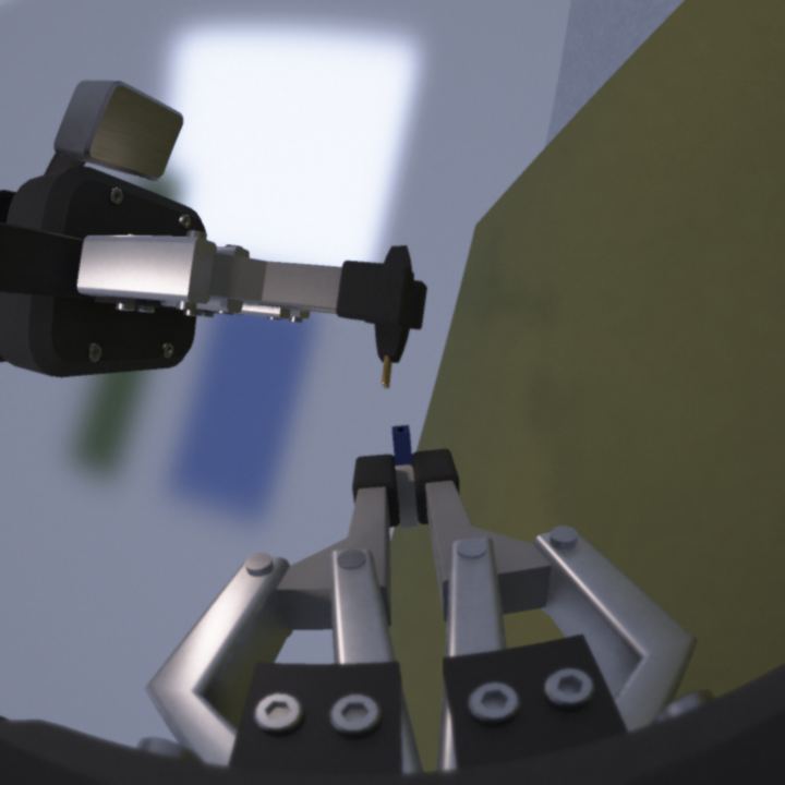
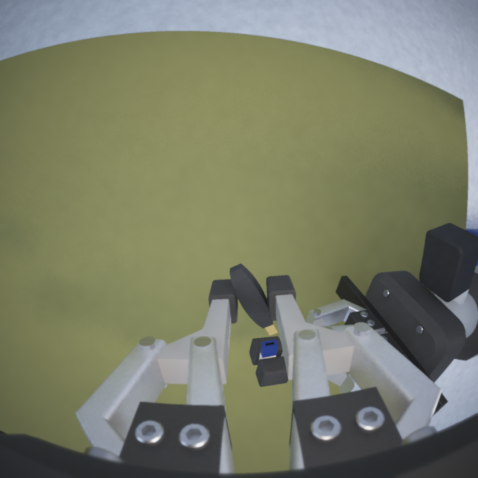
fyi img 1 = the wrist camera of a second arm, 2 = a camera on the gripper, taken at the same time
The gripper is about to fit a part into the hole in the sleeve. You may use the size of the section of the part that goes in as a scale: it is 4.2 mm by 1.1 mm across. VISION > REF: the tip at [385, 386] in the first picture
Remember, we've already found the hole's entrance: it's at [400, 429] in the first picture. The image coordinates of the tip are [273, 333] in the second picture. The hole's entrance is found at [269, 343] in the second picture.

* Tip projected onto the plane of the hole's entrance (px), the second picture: [271, 348]
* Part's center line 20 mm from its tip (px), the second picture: [253, 299]
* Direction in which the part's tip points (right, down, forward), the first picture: [-0.11, 0.95, -0.28]

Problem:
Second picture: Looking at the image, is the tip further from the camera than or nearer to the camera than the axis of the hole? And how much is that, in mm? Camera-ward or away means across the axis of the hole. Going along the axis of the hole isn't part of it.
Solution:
Nearer, 2.4 mm
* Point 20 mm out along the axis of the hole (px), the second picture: [274, 312]
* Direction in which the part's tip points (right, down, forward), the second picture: [0.45, 0.83, 0.33]
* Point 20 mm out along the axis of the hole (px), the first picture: [392, 340]
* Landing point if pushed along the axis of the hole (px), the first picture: [389, 430]

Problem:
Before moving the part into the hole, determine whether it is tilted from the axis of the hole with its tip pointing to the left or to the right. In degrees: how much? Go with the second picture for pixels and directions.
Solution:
Right, 29°

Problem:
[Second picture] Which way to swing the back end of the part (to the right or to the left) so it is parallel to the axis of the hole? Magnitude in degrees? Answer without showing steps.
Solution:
Right, 29°
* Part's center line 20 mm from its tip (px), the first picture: [394, 305]
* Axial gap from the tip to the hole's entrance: 10.1 mm

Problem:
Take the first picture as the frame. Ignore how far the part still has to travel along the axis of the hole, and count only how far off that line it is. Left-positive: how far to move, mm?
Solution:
-2.5 mm

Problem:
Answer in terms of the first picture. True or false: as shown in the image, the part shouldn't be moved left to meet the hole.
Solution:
True
